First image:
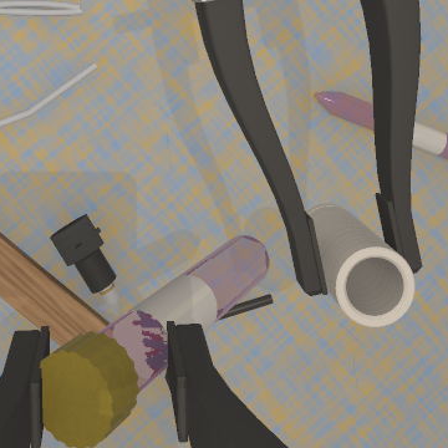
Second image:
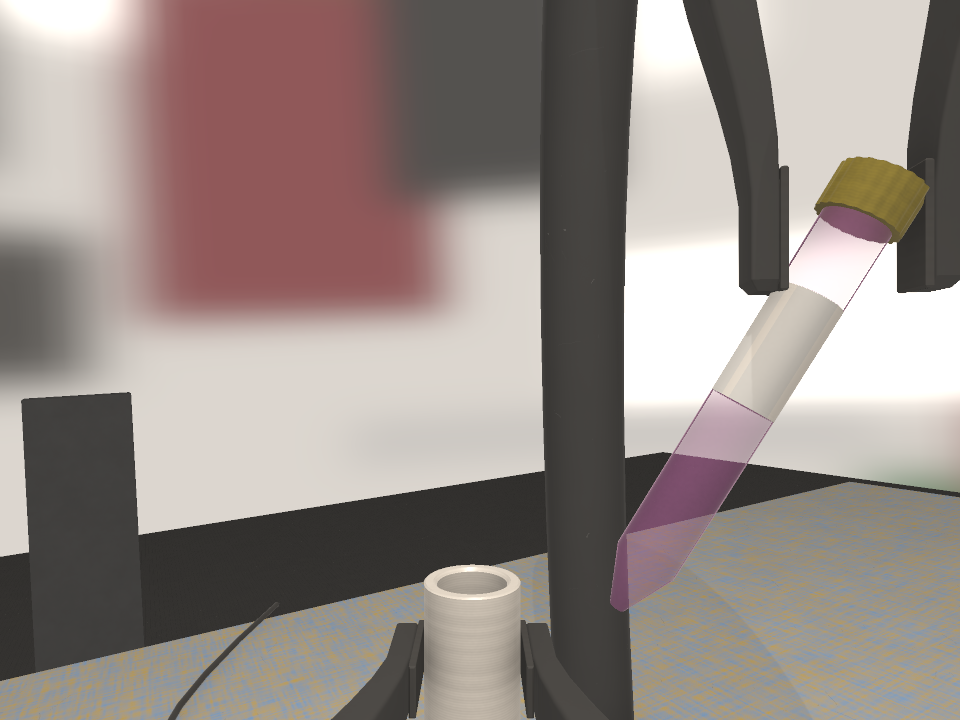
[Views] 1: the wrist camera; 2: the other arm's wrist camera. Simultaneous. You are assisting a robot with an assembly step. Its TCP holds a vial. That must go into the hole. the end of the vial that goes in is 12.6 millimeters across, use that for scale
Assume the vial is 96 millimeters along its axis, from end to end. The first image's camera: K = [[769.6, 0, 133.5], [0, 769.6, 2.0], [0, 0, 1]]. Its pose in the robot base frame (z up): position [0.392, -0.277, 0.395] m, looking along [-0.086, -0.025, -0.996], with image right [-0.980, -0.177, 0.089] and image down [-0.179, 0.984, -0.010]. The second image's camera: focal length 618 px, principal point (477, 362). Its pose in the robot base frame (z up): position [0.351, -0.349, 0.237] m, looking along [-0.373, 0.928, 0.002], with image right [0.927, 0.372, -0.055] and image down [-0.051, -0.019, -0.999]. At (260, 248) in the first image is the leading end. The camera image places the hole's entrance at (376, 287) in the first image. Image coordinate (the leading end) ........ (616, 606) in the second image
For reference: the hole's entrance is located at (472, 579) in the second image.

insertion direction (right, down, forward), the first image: [-0.04, 0.00, 1.00]
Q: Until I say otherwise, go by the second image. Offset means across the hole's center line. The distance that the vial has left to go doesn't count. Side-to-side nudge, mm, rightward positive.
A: -31.2 mm
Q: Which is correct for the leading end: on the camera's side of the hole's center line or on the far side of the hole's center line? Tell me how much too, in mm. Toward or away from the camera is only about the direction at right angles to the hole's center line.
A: camera's side, 14.9 mm
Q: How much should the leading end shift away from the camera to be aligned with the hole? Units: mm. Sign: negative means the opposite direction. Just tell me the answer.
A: +14.9
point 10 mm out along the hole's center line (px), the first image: (389, 301)
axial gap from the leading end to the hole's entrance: 0.9 mm
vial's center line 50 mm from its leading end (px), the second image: (748, 394)
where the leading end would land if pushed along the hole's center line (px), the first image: (259, 247)
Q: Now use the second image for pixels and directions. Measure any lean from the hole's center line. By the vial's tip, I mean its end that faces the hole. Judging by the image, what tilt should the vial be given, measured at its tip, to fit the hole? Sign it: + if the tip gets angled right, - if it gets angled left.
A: 29.6°
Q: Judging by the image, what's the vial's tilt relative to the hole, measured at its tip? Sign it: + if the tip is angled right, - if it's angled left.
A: -29.6°
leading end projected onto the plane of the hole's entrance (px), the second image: (616, 610)
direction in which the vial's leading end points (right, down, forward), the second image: [-0.48, 0.87, 0.12]
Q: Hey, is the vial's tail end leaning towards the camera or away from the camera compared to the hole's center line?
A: towards
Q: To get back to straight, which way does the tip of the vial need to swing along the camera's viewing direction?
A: Toward the camera
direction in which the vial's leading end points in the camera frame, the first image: [0.47, 0.02, 0.88]
